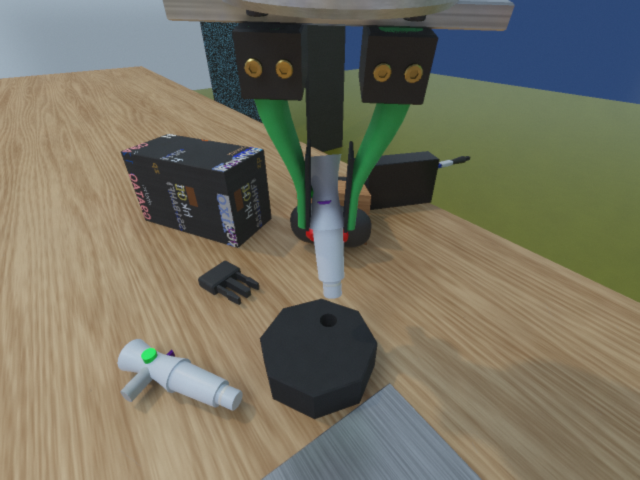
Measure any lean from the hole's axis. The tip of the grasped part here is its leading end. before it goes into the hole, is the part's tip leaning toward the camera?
yes
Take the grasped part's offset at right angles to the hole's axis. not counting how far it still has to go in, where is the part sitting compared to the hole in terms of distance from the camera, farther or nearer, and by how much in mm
nearer, 4.1 mm
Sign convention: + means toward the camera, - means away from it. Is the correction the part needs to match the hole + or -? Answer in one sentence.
The correction is -.
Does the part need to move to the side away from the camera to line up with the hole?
Yes
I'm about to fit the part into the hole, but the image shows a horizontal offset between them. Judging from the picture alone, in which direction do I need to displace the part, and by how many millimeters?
Left, 2.0 mm.
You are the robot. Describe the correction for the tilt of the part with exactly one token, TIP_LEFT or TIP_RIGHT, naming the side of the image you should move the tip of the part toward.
TIP_LEFT
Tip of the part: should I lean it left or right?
Left.
